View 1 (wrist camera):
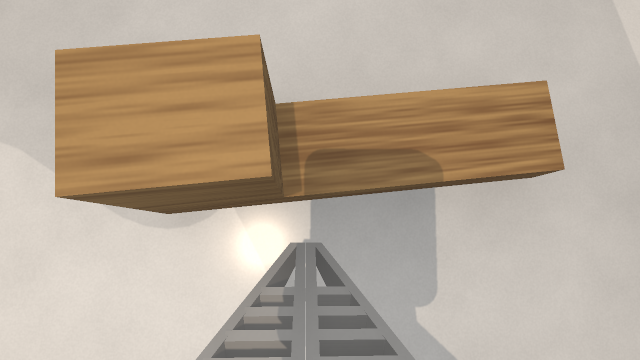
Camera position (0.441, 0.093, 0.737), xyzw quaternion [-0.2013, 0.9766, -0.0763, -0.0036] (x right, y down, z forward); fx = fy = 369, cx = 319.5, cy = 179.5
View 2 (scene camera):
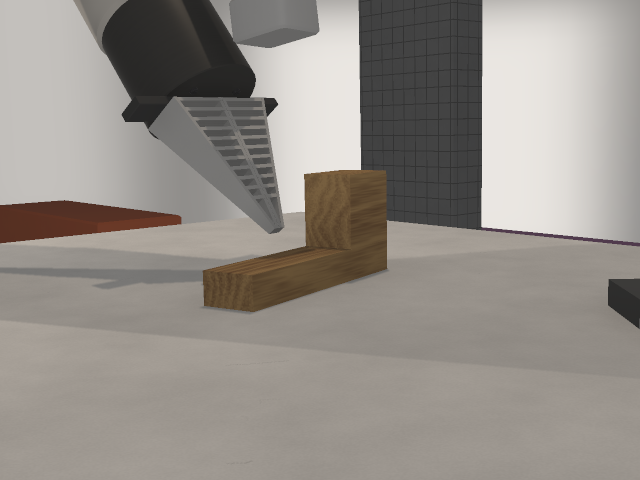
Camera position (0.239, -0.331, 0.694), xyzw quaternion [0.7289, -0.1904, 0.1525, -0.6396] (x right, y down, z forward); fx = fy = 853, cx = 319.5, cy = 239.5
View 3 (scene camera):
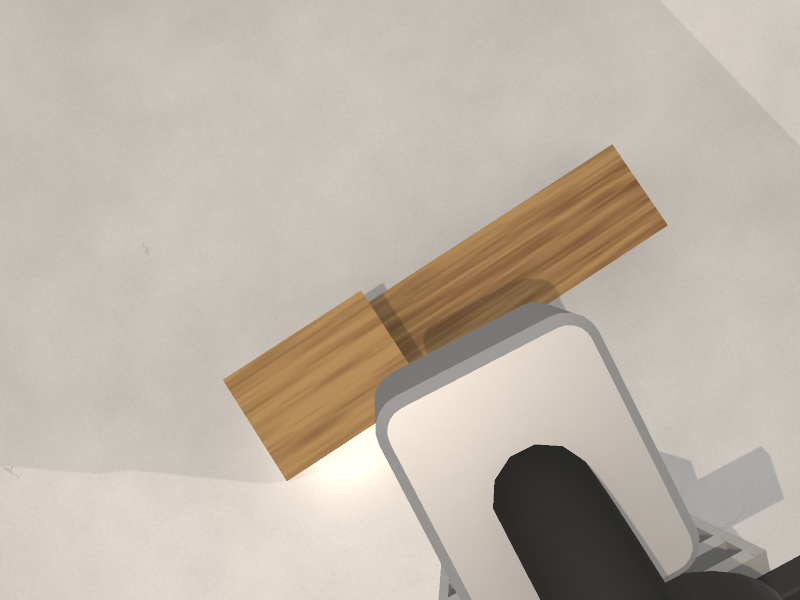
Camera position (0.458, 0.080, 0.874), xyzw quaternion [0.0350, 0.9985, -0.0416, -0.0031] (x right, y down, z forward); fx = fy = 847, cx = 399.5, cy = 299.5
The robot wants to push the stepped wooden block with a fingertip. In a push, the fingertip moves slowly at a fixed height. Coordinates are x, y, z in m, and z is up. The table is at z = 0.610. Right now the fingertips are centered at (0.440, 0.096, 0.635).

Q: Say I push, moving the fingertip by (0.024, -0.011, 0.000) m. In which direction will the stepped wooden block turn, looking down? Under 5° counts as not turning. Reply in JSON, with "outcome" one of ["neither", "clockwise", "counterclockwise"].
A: {"outcome": "clockwise"}
